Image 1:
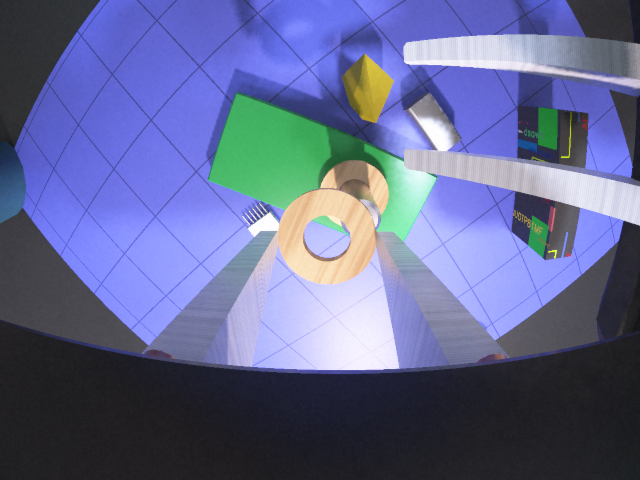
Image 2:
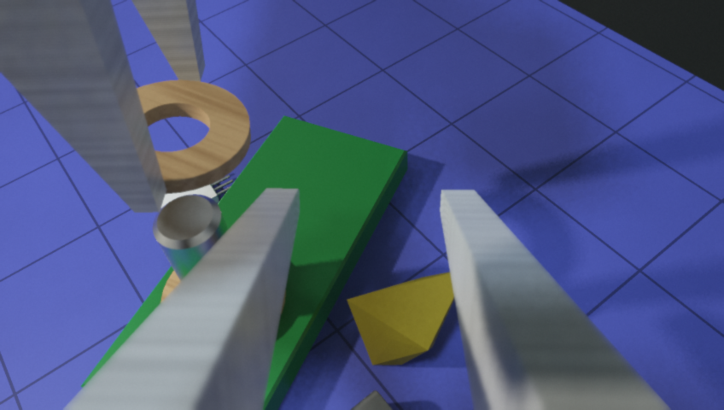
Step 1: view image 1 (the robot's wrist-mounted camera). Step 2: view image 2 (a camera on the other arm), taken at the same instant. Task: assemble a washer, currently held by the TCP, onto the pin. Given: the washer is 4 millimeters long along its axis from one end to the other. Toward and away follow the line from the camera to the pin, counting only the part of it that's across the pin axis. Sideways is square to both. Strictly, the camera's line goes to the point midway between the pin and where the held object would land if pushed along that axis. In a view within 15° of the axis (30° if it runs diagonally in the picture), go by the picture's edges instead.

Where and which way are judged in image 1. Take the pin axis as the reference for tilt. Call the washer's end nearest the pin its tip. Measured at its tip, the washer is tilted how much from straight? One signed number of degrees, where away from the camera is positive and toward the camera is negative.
+7.6°

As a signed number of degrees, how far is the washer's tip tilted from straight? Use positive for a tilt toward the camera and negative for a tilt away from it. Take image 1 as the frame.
-7.6°

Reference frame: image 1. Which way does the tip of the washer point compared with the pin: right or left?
Right

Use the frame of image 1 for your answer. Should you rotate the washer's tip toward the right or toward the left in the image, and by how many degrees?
Toward the left, 2.8°

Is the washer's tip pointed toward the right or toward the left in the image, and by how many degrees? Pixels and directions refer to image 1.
Toward the right, 2.8°

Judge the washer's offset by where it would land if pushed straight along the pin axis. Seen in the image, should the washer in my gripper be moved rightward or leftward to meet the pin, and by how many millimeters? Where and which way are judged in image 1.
Rightward, 13.2 mm
